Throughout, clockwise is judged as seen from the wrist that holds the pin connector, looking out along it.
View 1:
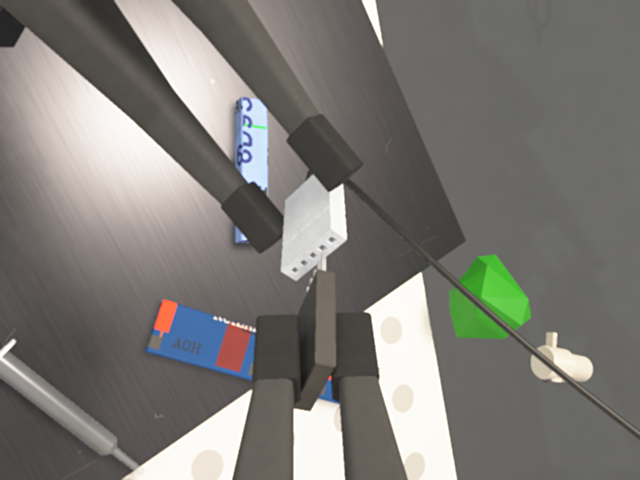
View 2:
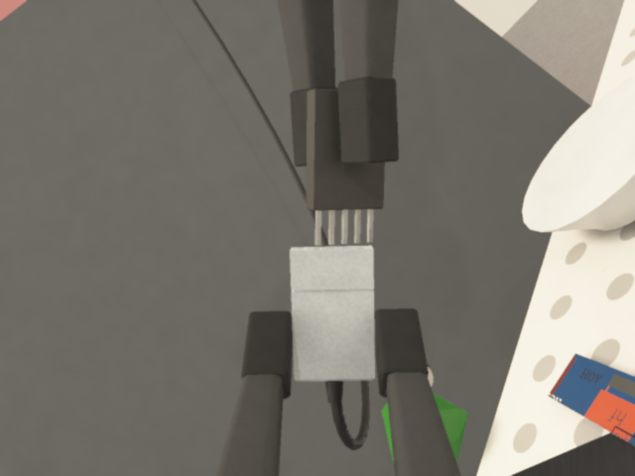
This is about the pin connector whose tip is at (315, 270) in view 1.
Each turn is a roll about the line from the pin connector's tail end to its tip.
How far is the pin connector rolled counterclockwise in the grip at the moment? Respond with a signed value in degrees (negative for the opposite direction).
-18
